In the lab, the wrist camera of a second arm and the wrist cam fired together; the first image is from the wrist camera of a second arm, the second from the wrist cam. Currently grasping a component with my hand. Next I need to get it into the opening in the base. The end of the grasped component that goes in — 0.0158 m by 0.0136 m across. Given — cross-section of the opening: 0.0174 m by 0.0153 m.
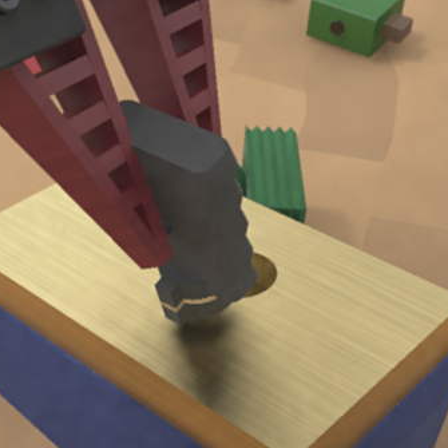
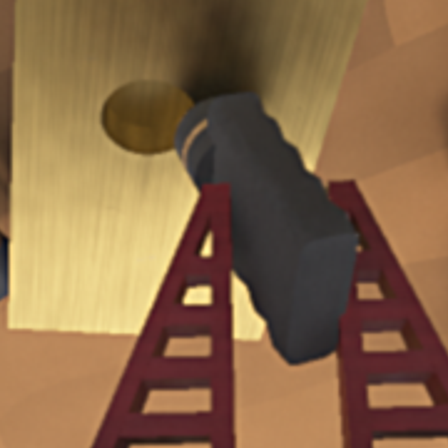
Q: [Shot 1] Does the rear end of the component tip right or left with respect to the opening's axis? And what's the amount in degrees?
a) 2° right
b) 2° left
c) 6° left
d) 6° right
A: c
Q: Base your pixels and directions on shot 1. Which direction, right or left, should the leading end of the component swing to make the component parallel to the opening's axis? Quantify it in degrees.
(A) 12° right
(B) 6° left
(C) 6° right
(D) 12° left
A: B
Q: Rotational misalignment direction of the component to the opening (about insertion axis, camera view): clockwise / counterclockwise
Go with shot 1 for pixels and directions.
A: counterclockwise
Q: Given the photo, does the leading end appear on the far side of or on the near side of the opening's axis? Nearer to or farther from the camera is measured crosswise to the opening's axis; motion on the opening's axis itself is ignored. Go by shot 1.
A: Near side
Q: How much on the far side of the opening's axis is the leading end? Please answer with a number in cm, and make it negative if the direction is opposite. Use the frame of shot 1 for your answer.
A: -0.79
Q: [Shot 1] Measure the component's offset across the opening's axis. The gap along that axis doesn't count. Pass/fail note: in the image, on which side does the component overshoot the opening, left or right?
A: Left
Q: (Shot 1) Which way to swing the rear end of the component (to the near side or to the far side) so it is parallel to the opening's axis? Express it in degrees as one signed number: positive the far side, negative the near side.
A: 15
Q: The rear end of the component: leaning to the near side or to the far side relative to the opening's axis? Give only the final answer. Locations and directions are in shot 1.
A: Near side
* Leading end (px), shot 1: (203, 288)
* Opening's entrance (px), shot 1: (237, 273)
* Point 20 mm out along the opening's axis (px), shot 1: (233, 185)
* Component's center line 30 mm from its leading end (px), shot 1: (172, 176)
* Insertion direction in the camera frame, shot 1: [0.03, 0.78, 0.62]
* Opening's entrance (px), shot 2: (148, 118)
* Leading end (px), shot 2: (214, 132)
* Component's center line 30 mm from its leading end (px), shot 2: (290, 255)
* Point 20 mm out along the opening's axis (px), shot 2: (148, 204)
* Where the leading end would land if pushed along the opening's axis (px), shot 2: (213, 120)
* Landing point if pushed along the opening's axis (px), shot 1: (204, 301)
